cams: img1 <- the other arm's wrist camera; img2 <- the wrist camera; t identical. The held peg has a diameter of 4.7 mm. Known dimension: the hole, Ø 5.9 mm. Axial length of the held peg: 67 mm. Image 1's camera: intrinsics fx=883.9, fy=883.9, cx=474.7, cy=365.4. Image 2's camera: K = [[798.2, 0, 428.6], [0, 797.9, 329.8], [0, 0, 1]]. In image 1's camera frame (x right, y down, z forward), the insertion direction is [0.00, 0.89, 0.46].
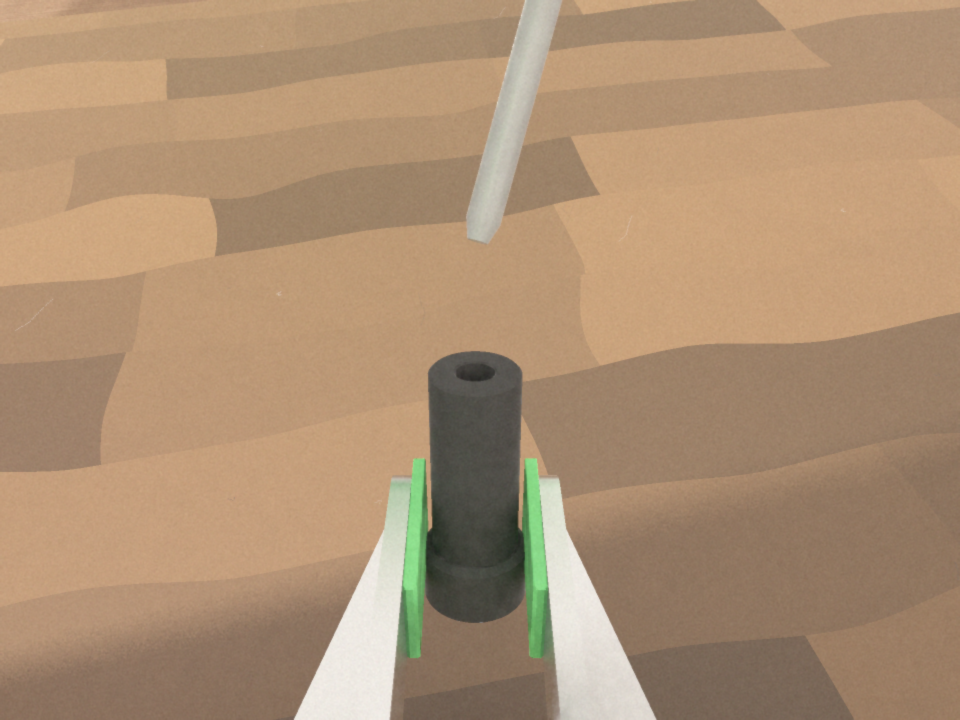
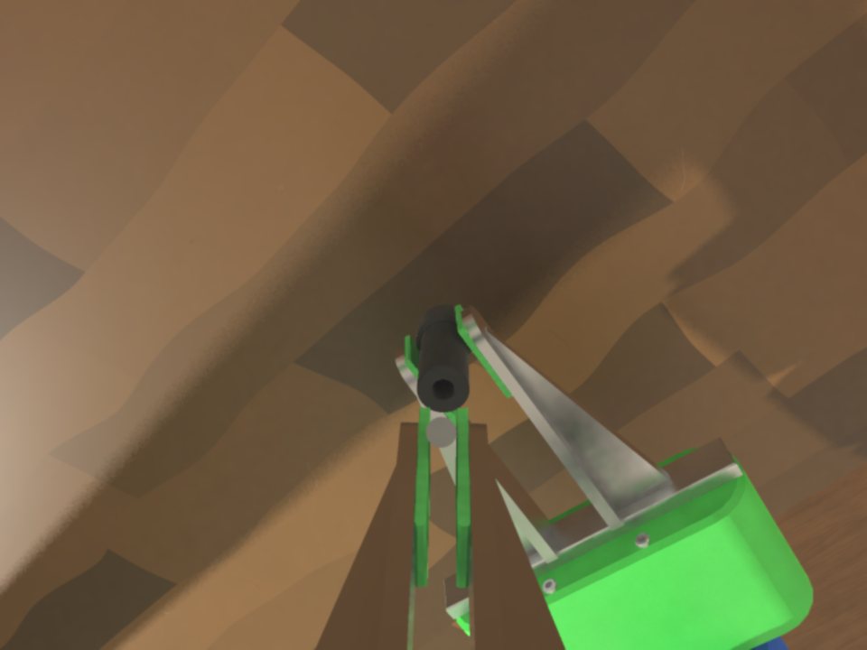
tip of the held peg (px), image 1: (477, 241)
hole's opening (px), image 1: (475, 371)
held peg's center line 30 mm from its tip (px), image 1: (537, 23)
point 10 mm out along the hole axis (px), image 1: (475, 308)
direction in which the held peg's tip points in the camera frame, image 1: [-0.27, 0.96, 0.03]
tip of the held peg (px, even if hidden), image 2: (446, 432)
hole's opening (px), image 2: (443, 389)
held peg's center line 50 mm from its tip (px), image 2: (443, 432)
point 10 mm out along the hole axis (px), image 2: (442, 407)
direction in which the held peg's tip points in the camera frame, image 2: [0.03, 0.13, 0.99]
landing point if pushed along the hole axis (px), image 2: (447, 393)
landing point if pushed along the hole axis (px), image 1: (477, 375)
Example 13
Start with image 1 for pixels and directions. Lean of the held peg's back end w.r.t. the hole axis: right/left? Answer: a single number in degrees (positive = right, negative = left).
15
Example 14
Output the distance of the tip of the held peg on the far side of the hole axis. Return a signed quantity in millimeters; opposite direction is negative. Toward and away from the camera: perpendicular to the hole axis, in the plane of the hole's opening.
-1.5
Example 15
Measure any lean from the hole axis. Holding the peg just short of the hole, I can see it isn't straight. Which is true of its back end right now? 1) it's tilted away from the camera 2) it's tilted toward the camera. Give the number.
1
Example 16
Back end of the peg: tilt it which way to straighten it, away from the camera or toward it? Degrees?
Toward the camera, 26°
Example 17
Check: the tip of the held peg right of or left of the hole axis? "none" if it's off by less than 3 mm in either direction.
none
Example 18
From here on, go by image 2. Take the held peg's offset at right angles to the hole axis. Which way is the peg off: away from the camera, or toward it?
away
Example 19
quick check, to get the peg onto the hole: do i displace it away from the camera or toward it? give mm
toward the camera, 1.0 mm
